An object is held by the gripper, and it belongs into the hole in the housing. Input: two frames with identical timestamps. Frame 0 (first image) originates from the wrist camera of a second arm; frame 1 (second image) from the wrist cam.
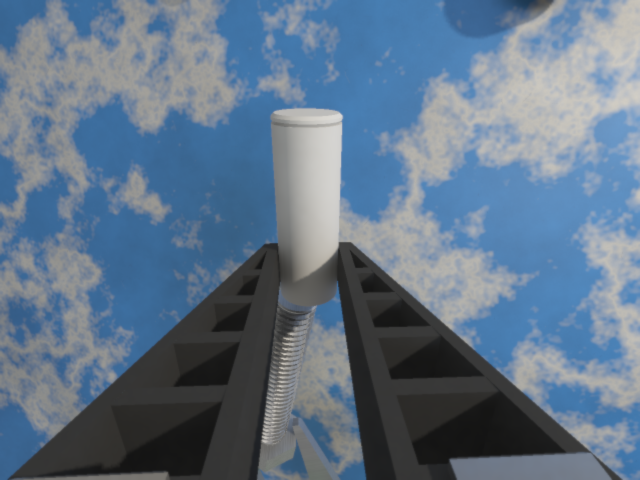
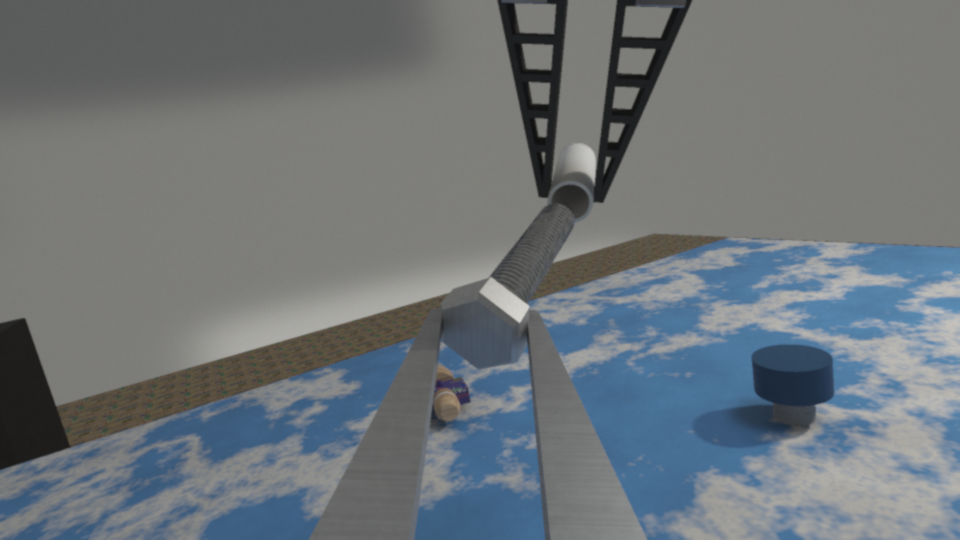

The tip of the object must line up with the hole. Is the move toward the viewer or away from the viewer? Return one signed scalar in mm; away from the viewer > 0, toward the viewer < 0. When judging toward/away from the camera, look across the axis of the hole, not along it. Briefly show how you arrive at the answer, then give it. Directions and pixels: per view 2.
View 2: tip at [557, 219], hole at [570, 202]
View 1: tip at [296, 298], hole at [309, 288]
Let g be the gap along the axis, d the offset away from view 2's camera, and s the offset to the right in view 2
s ≈ -4.1 mm
In view 2 it looks 8.0 mm out along the axis: 0.38 g + 0.93 d + 0.02 s = 8.0
In view 1 it looks 3.4 mm out along the axis: 0.82 g - 0.57 d - 0.04 s = 3.4
Solving: g = 7.8 mm, d = 5.5 mm
So: -5.5
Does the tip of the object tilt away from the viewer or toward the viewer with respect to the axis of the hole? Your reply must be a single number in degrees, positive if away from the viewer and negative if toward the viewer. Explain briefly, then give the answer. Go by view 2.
Tip at [557, 219]
50 mm back along its center line: [518, 275]
If it were straight, that would be at [545, 278]
The difference has a component of 3.1 px away from the viewer
At about 2.47 px/mm, that's 3.1 / 2.47 = 1.3 mm
Its tail end leans asin(1.3 / 50) = 1° that way, so its tip points toward the viewer
So: -1
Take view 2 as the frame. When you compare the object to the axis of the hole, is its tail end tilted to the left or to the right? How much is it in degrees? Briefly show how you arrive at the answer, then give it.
Tip at [557, 219]
50 mm back along its center line: [518, 275]
If it were straight, that would be at [545, 278]
The difference has a component of 27.1 px to the left
At about 2.88 px/mm, that's 27.1 / 2.88 = 9.4 mm
Its tail end leans asin(9.4 / 50) = 11° that way, so its tip points to the right
So: 11 deg left
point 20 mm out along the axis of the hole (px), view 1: [309, 333]
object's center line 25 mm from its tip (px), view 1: [286, 347]
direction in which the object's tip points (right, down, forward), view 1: [0.20, -0.87, -0.45]
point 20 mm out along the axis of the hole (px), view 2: [567, 221]
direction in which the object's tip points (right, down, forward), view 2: [0.38, -0.46, 0.80]
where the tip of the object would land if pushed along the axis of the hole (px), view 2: [558, 212]
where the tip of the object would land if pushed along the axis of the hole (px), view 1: [296, 280]
